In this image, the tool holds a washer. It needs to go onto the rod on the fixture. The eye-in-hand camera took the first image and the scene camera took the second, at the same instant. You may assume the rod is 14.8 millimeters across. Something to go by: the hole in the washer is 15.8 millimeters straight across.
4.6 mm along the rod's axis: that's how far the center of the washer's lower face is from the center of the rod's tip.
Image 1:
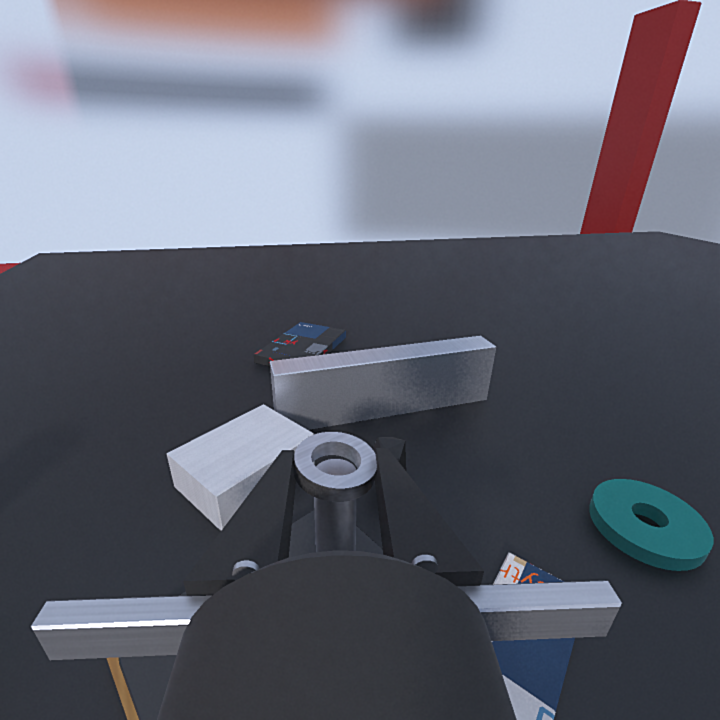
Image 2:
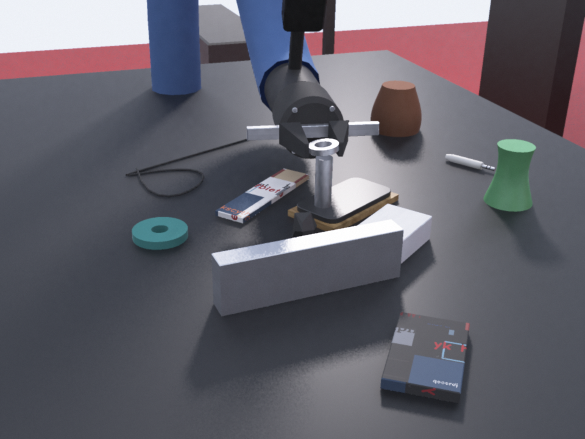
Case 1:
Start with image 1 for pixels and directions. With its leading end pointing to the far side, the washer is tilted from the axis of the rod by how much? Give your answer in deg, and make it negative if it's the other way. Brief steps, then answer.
If it were straight, the washer would be seen about 48° from end-on
It's seen about 48° from end-on
Its tail end leans 48 - 48 = 0°
Answer: 0
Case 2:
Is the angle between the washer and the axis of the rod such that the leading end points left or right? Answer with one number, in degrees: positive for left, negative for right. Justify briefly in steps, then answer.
Leading end at (334, 471)
10 mm back along its center line: (337, 446)
If it were straight, that would be at (334, 446)
The difference has a component of 3.7 px right
At about 3.25 px/mm, that's 3.7 / 3.25 = 1.1 mm
Its tail end leans asin(1.1 / 10) = 6° that way, so its leading end points left
Answer: +6
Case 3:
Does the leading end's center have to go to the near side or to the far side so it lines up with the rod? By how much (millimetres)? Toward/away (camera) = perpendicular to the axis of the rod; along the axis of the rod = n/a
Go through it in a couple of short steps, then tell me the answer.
Image 1: leading end at (334, 471), rod at (335, 473)
Image 2: leading end at (323, 150), rod at (324, 157)
Let g be the gap along the axis, d the offset away from image 1's camera, and s the offset to the right in image 1
s ≈ -0.2 mm
In image 1 it looks 0.6 mm out along the axis: 0.74 g + 0.67 d = 0.6
In image 2 it looks 5.7 mm out along the axis: 0.93 g - 0.36 d - 0.08 s = 5.7
Solving: g = 4.5 mm, d = -4.1 mm
Answer: Far side, 4.1 mm
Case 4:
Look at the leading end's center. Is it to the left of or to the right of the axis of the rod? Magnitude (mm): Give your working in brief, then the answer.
Leading end at (334, 471), rod at (335, 473)
Gap along the axis ≈ 4.6 mm
Pushed straight on, it lands at (334, 482)
Its miss has a component of 0.7 px left
Scale that way ≈ 3.05 px/mm
Offset = 0.7 / 3.05 = 0.2 mm
Answer: Left, 0.2 mm
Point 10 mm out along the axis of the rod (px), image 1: (334, 449)
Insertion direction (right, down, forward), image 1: [-0.01, 0.89, 0.45]
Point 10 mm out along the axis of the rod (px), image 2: (324, 146)
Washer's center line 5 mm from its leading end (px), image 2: (323, 145)
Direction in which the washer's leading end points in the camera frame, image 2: [0.10, 0.89, 0.44]
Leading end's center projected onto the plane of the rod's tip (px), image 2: (323, 155)
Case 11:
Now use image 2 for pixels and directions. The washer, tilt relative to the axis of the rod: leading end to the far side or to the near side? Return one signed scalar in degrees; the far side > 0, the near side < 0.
+1
